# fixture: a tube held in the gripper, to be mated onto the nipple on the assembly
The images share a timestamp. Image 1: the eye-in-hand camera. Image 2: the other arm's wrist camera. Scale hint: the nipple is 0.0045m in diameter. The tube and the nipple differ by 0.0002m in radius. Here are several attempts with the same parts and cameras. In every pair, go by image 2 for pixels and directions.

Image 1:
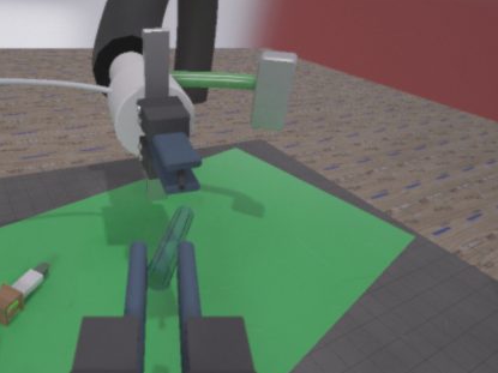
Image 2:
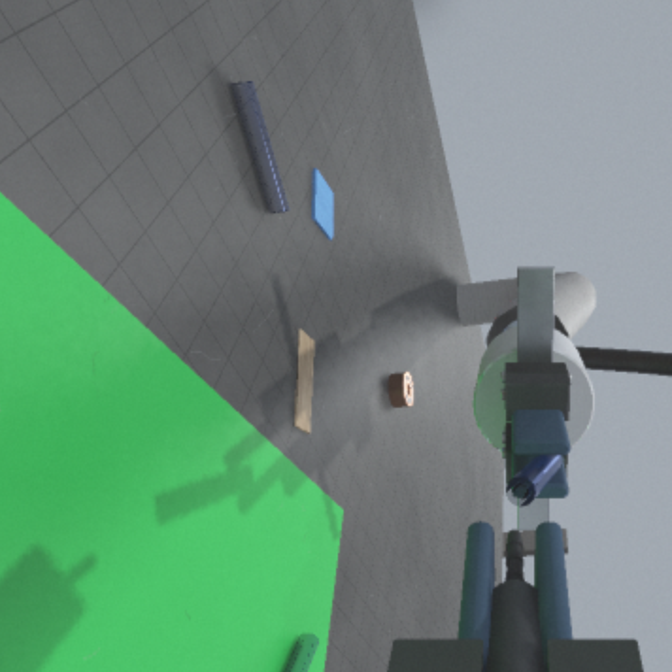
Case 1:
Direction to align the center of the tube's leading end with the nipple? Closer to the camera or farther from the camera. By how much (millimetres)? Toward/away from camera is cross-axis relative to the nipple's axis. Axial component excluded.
0.0 mm
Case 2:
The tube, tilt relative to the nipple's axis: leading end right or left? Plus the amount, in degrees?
Left, 13°

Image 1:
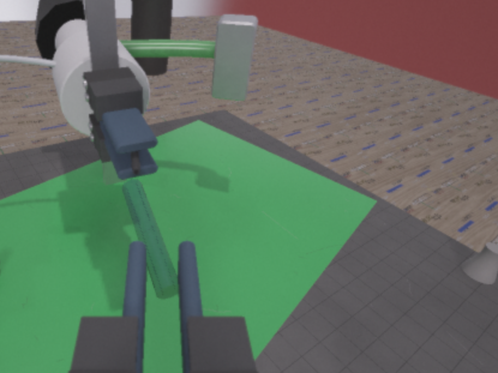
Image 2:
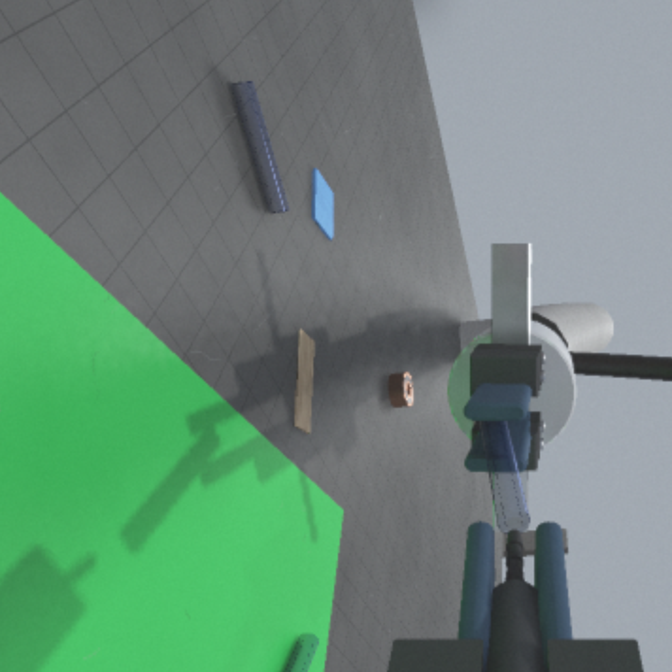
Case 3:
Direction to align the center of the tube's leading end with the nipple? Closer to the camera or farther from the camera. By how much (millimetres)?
Closer, 2.6 mm
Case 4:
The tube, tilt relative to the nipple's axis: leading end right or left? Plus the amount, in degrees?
Right, 8°

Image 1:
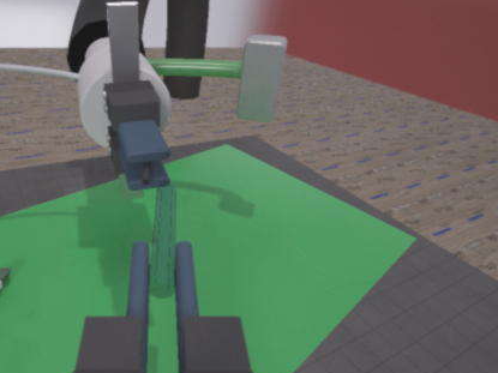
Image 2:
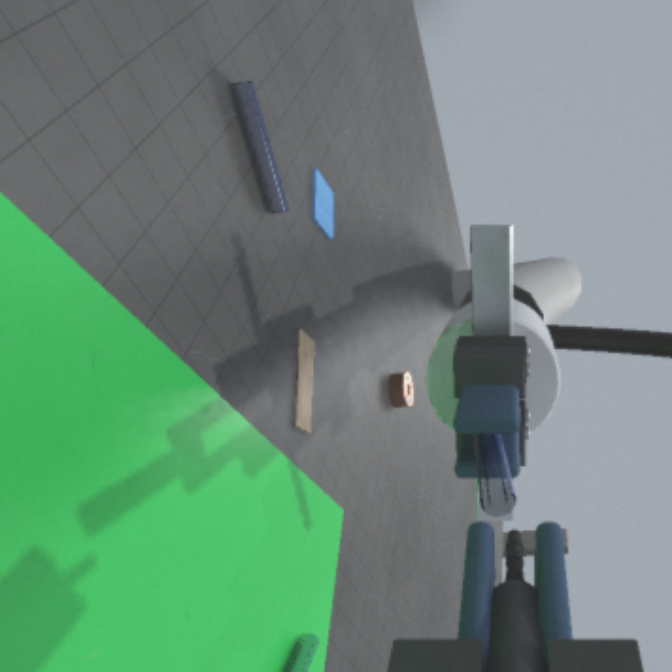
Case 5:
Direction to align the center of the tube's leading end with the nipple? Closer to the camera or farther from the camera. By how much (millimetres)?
Farther, 9.5 mm
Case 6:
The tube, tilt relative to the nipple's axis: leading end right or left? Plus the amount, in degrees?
Right, 6°

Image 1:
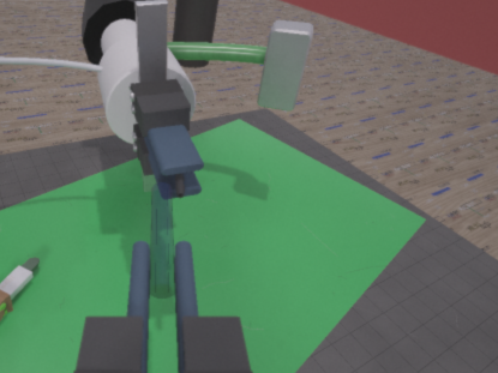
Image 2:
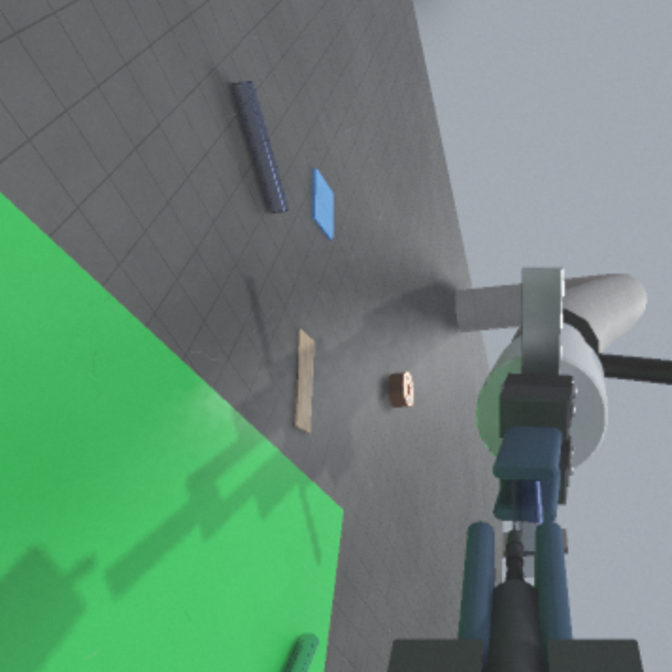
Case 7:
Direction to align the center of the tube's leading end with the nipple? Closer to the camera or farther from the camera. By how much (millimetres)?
Closer, 9.0 mm
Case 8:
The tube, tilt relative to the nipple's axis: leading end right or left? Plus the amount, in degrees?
0°
